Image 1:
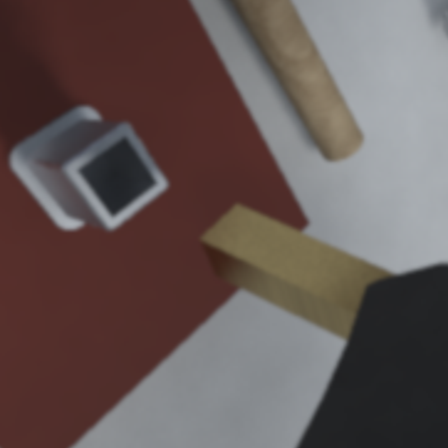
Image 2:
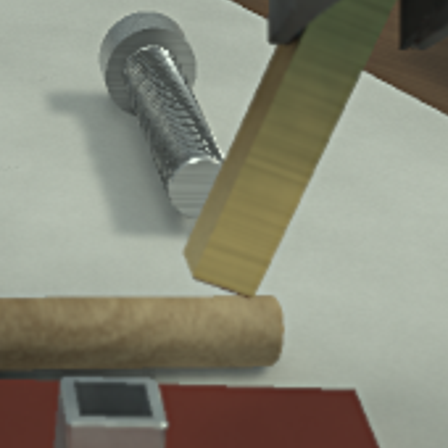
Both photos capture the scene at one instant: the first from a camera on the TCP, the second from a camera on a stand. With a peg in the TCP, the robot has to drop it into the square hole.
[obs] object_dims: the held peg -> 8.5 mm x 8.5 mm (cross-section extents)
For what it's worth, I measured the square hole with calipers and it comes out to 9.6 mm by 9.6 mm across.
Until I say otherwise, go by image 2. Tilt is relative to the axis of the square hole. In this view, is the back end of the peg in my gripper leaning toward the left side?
No
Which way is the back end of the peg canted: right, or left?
It's canted right.
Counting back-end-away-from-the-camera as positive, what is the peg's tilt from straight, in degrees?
7 degrees
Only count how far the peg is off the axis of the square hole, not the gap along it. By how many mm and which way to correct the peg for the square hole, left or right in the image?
11 mm left
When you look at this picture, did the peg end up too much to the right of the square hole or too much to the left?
right
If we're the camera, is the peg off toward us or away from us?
away from us
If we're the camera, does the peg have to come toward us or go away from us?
toward us
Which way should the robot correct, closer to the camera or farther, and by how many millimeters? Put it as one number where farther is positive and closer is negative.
-5 mm
